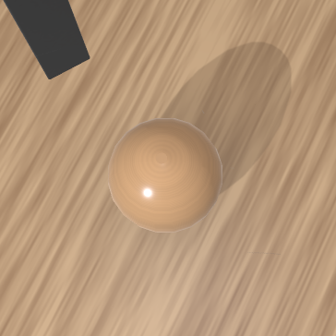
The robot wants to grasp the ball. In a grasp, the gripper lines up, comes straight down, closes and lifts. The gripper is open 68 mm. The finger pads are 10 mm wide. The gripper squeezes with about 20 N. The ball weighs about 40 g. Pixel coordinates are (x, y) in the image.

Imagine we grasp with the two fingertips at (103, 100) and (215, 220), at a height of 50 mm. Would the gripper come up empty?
Yes
